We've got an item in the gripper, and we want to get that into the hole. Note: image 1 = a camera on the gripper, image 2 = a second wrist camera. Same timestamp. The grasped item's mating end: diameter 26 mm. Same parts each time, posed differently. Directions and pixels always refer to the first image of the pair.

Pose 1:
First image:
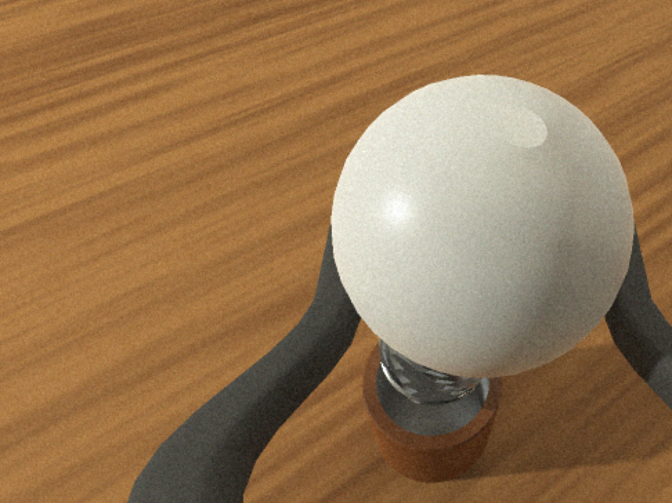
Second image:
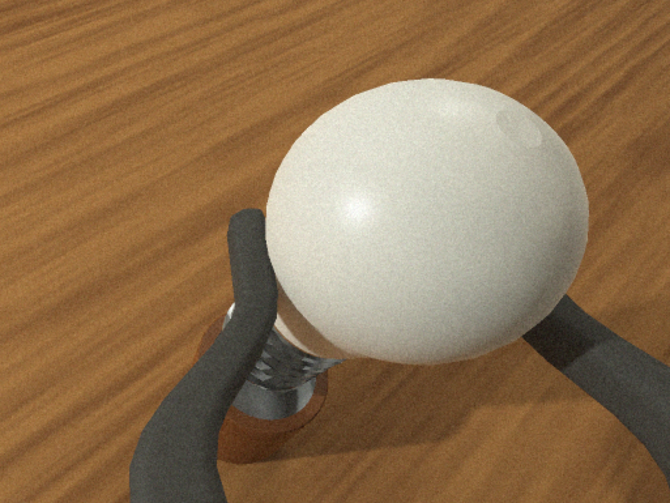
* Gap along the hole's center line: 7.2 mm

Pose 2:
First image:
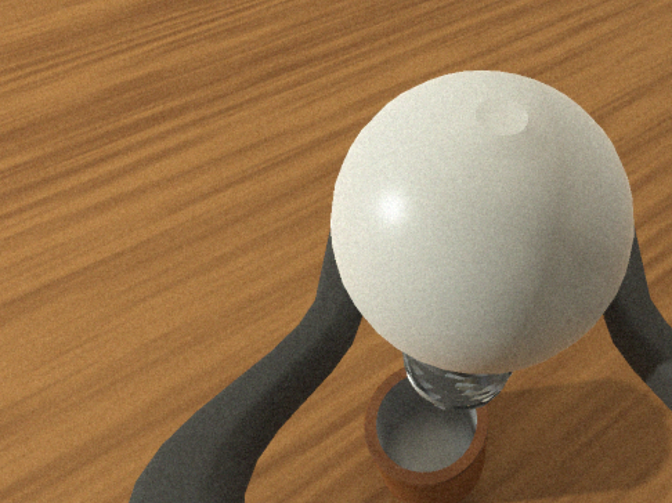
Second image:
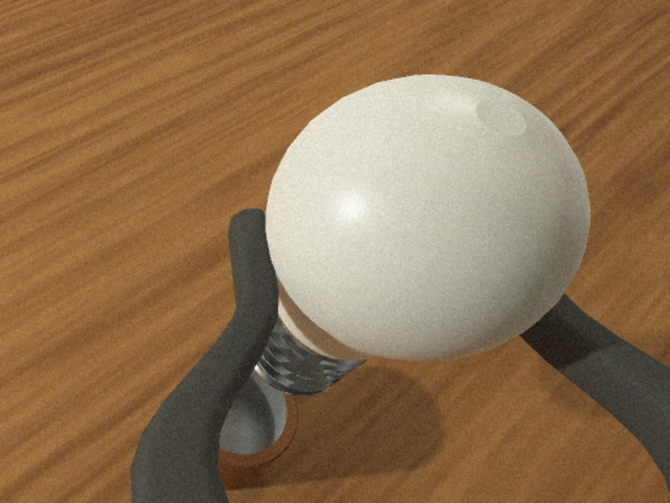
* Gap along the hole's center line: 28.9 mm

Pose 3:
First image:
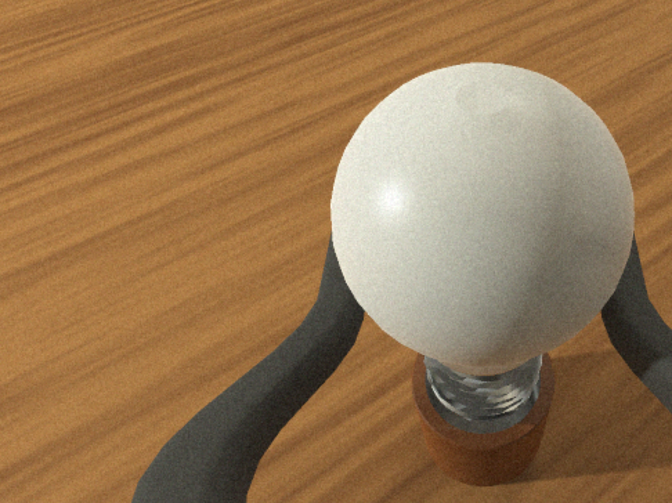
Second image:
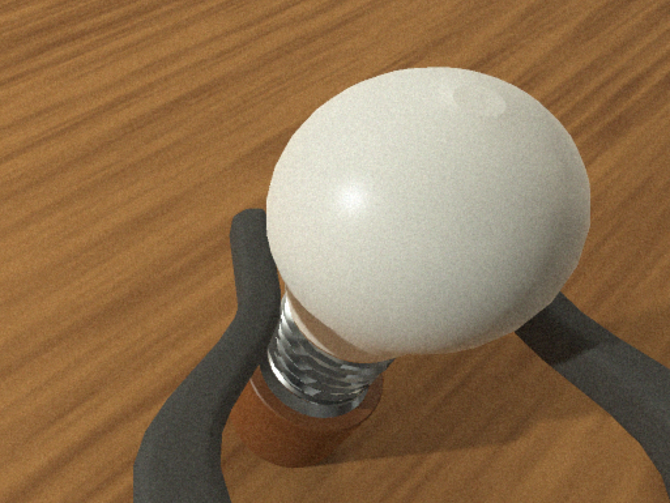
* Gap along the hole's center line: 3.9 mm

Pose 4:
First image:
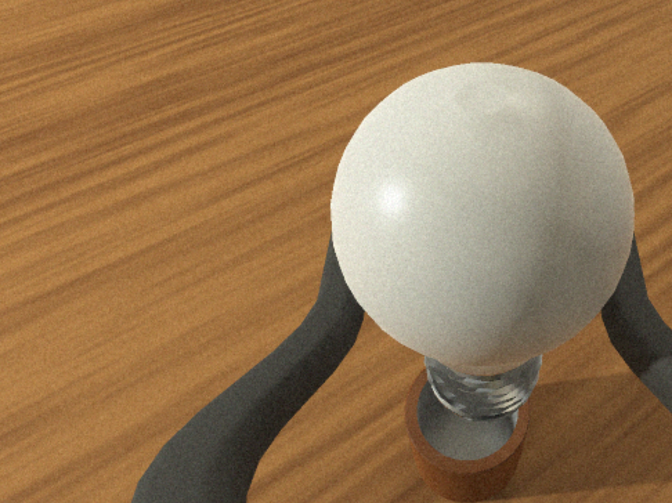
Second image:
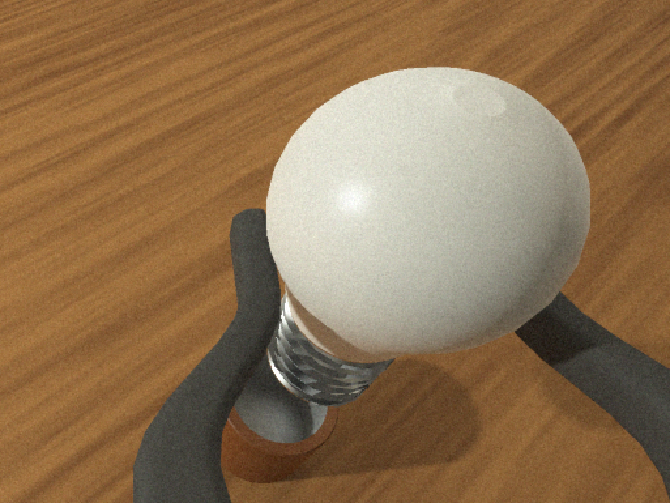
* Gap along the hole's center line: 26.1 mm
